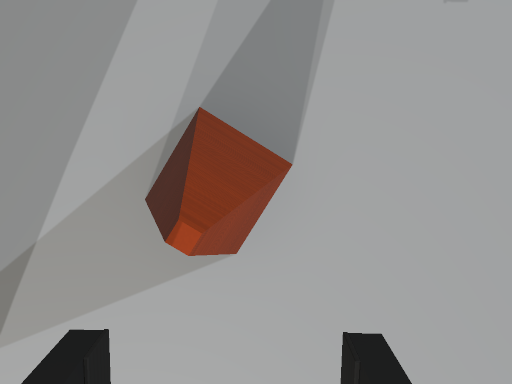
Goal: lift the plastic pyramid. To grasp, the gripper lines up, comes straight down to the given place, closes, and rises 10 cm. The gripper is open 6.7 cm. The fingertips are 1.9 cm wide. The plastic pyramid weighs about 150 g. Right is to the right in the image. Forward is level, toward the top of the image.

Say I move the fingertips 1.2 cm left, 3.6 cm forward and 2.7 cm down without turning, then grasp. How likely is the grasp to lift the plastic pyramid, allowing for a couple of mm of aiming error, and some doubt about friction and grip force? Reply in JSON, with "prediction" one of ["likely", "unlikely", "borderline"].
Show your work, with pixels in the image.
Open fingertips: (93, 218) and (292, 221)
Their height above the table: 9.8 cm
Way in: clear.
The fingers overlap it by 2.6 cm from their tips.
Width at the pads: 2.4 cm
Once gripped, the pads press on it about 15° from head-on.
Weight: about 150 g
Center of mass: (212, 191), 0.0 cm horizontally from the middle of where it's gripped
The pads can hold that.
Answer: {"prediction": "likely"}

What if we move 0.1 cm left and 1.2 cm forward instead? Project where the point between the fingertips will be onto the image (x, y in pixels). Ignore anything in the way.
(220, 321)

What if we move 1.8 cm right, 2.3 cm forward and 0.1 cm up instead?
(289, 285)

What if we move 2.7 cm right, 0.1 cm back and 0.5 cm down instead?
(315, 356)

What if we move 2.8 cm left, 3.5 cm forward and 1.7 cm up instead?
(106, 260)

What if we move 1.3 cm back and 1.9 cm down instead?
(229, 366)
